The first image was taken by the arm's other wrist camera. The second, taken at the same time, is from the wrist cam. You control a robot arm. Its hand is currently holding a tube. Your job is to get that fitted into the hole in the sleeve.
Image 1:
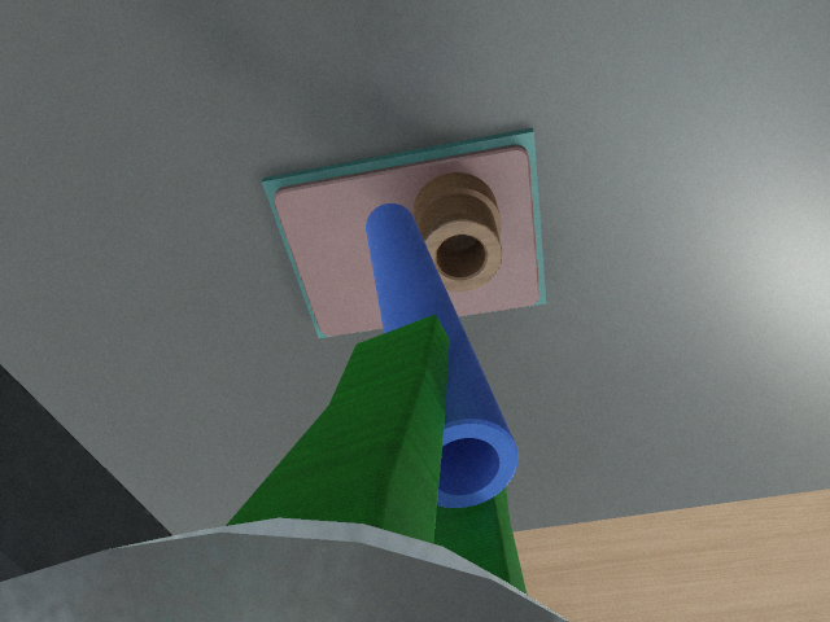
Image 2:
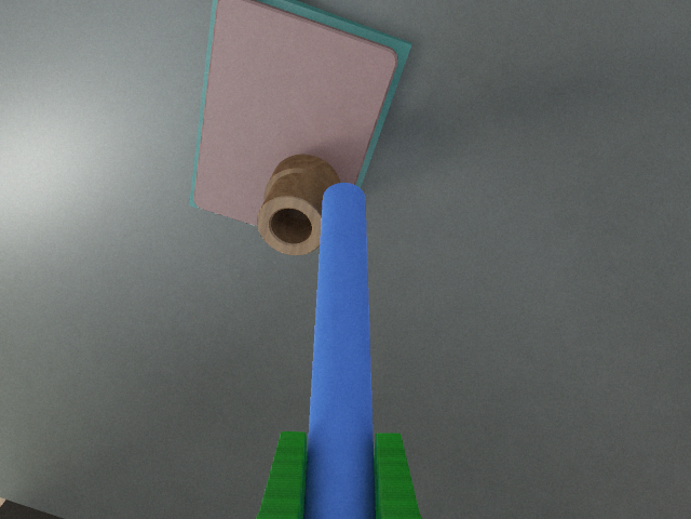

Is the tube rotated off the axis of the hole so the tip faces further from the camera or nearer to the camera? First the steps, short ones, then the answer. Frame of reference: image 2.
If it were straight, the tube would be seen about 30° from end-on
It's seen about 40° from end-on
Its rear end leans 40 - 30 = 10° further from the camera, so its tip points nearer to the camera
Answer: nearer
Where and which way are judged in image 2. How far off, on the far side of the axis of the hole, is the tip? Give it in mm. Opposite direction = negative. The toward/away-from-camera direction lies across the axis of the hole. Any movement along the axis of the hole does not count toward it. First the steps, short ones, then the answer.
Image 2: tip at (344, 199), hole at (291, 227)
Image 1: tip at (390, 227), hole at (460, 257)
Let g be the gap along the axis, d the offset away from image 2's camera, and s the offset to the right in image 2
s ≈ 15.2 mm
In image 2 it looks -15.6 mm out along the axis: 0.57 g + 0.82 d - 0.06 s = -15.6
In image 1 it looks -19.6 mm across the axis (right is positive): 1.0 d - 0.03 s = -19.6
Solving: g = 1.8 mm, d = -19.1 mm
Answer: -19.1
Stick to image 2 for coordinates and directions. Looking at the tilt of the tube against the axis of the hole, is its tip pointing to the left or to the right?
left
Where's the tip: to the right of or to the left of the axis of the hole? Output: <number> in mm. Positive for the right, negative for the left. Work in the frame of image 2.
+15.2
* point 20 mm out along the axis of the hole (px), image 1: (465, 293)
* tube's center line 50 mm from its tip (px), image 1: (410, 293)
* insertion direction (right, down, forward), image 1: [0.00, -0.58, 0.81]
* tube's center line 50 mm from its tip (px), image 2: (342, 316)
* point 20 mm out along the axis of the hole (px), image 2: (279, 258)
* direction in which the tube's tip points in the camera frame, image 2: [0.01, -0.73, 0.68]
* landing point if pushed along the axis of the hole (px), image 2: (344, 197)
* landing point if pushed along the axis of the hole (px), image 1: (390, 224)
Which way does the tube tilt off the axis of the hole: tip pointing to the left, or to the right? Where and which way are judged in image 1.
left
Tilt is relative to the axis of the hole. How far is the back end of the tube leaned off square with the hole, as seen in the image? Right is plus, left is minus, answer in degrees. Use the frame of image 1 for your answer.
8°
